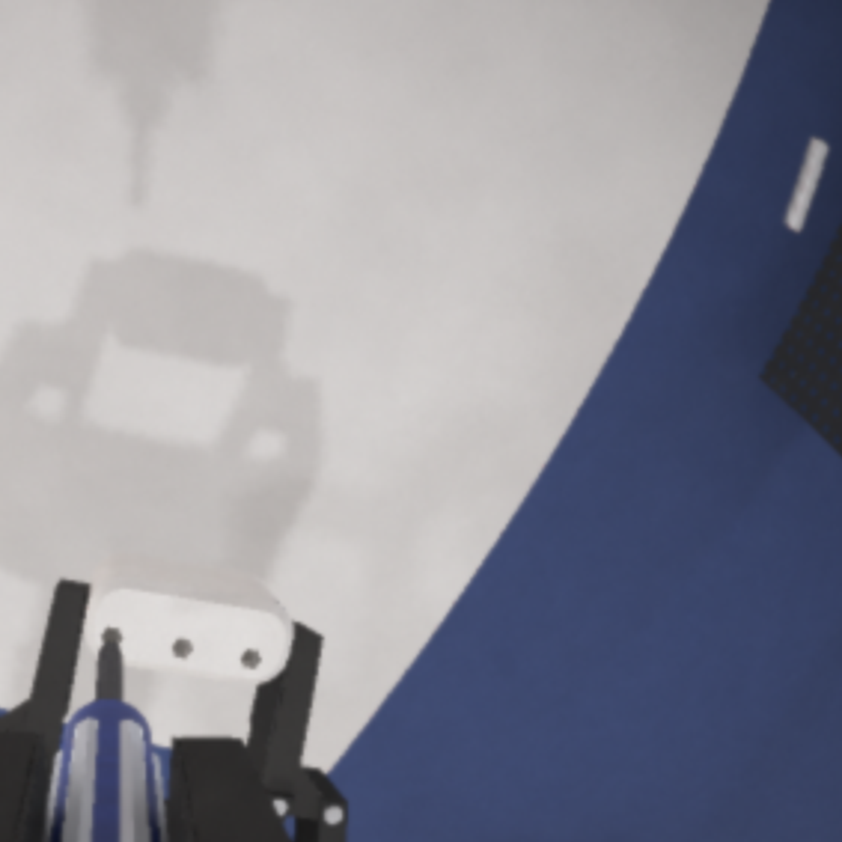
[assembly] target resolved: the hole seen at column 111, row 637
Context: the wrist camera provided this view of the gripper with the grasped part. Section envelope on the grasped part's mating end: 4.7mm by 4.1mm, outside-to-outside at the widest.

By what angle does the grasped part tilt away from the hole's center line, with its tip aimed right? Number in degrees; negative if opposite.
0

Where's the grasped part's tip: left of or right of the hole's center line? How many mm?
0 mm

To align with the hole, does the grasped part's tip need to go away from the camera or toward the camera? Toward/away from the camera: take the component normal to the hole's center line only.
Away

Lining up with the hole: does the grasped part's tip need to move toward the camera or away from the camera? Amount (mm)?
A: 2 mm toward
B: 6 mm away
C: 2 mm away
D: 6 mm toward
B

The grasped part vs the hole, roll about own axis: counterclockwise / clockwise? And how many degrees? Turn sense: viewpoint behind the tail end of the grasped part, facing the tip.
Hard to tell from this view: somewhere between 10° clockwise and 25° counterclockwise. A closer look or another angle would help.
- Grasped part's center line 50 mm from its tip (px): [107, 780]
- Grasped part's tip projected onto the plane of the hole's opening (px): [111, 612]
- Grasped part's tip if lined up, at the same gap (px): [110, 680]
